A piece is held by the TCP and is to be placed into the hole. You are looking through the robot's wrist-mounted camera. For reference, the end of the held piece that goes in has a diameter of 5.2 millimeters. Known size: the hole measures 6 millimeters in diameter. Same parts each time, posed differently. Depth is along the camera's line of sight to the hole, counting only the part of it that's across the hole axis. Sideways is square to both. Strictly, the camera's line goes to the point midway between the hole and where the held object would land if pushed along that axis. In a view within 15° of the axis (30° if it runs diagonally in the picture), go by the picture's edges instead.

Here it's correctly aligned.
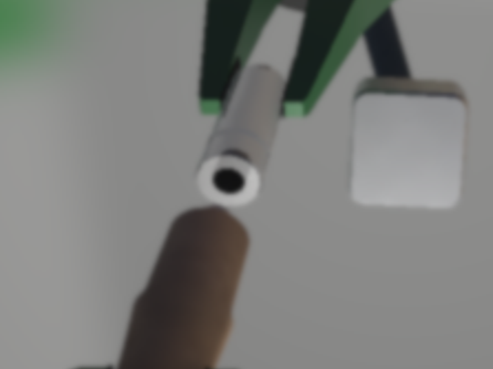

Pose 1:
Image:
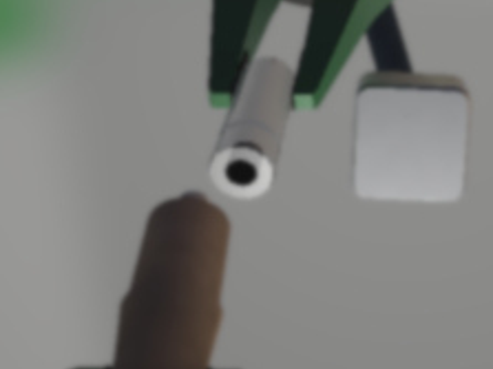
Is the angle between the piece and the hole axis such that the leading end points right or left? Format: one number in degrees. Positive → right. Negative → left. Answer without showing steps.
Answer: -6
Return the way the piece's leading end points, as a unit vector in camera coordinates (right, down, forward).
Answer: [-0.07, -0.55, 0.83]

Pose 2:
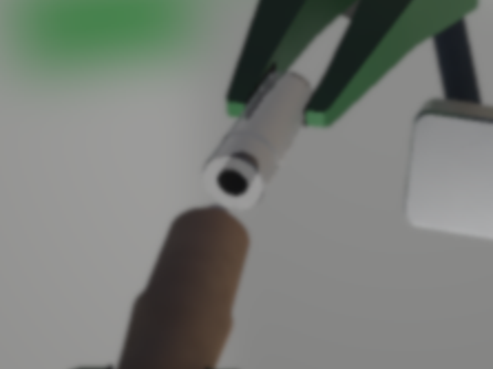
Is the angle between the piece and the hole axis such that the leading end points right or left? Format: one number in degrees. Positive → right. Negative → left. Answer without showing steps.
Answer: -9
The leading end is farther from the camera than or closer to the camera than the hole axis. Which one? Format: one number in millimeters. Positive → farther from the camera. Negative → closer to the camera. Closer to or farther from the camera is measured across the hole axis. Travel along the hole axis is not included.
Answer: -1.0
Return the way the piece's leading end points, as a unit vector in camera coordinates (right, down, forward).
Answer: [0.01, -0.47, 0.88]

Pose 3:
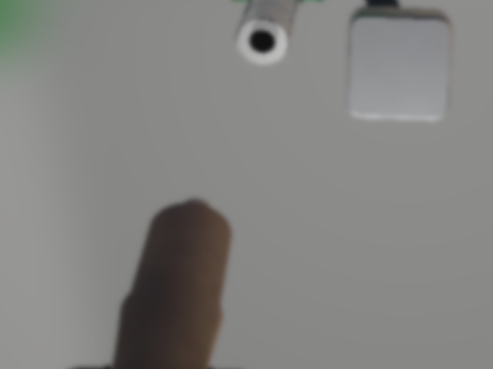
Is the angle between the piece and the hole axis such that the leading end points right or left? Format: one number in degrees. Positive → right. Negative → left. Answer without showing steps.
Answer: -3
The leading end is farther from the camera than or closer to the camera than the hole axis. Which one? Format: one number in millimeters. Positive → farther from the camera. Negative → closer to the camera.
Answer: 5.2
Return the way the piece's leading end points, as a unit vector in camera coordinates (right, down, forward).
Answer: [-0.07, -0.51, 0.86]

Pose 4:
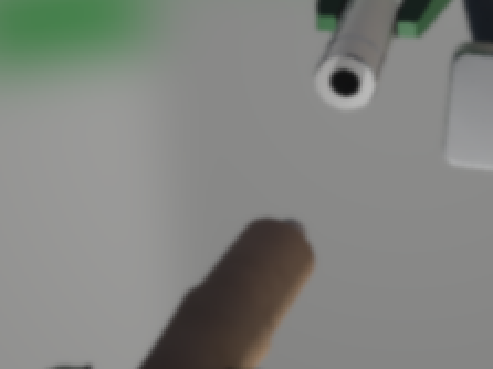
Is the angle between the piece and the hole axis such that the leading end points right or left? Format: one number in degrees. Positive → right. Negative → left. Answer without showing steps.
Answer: 11
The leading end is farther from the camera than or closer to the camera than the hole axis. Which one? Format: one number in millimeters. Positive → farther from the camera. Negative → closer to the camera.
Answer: 16.1
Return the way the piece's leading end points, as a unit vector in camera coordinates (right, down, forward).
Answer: [0.31, -0.40, 0.86]

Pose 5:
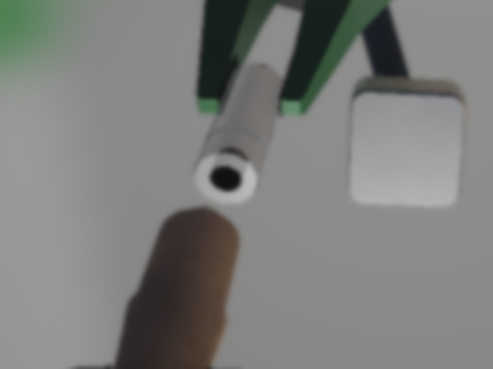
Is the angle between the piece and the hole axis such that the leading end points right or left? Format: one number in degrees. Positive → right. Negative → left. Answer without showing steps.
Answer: -2
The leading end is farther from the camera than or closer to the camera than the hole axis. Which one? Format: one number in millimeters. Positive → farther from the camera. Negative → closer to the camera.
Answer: 0.5
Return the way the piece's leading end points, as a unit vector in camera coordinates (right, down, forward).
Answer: [-0.03, -0.46, 0.89]

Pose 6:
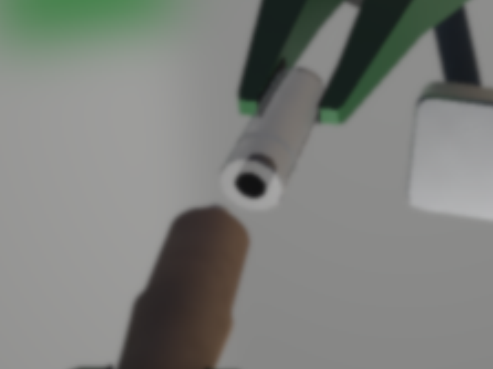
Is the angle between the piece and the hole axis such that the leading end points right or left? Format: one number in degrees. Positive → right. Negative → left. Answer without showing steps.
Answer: -7
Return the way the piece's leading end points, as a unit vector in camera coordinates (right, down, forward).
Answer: [0.01, -0.47, 0.88]

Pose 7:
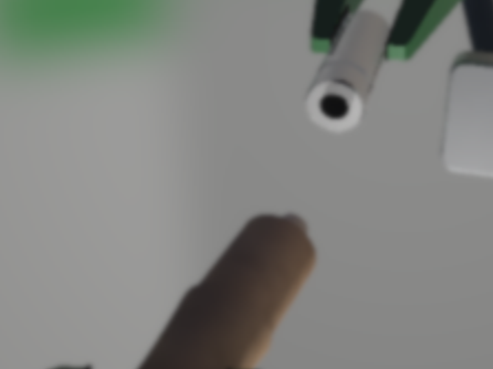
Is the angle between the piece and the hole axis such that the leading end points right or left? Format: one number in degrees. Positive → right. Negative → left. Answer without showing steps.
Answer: 10
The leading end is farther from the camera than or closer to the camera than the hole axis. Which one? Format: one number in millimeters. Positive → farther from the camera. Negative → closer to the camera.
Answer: 4.8
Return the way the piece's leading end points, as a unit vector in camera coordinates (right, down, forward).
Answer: [0.32, -0.43, 0.84]
